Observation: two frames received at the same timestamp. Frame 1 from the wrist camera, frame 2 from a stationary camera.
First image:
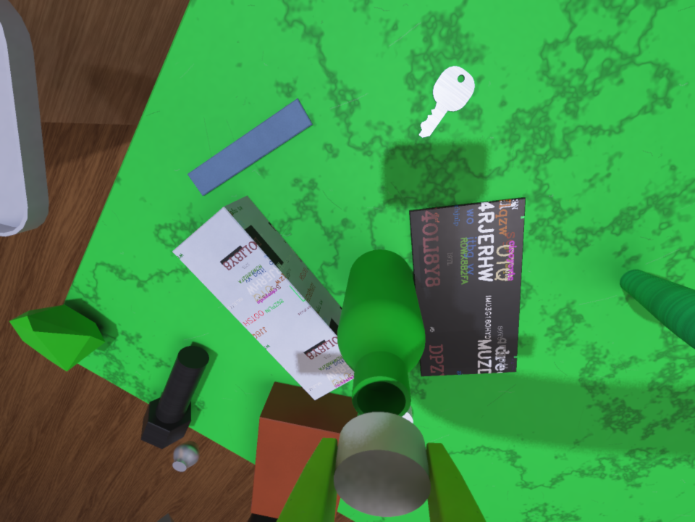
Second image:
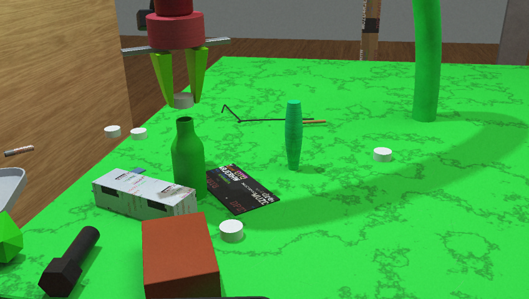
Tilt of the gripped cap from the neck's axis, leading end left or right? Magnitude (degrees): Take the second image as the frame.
0°

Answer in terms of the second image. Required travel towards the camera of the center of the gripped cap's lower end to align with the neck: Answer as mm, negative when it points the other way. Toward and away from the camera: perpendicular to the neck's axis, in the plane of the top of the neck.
0.0
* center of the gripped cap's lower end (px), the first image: x=381, y=444
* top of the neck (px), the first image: x=381, y=401
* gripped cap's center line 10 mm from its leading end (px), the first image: x=381, y=473
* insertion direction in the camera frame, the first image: [0.09, -0.36, 0.93]
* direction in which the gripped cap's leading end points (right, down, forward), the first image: [0.10, -0.36, 0.93]
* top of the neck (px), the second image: x=184, y=119
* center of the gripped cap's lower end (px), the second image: x=183, y=105
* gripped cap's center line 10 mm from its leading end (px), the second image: x=182, y=98
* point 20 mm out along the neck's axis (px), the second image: x=183, y=104
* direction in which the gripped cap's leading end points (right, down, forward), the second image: [0.02, 0.91, 0.42]
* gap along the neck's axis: 18.5 mm
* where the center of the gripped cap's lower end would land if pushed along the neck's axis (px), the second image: x=184, y=119
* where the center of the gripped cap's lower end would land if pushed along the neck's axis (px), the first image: x=381, y=401

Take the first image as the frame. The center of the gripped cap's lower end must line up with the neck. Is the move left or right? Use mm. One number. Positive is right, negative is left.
0.0
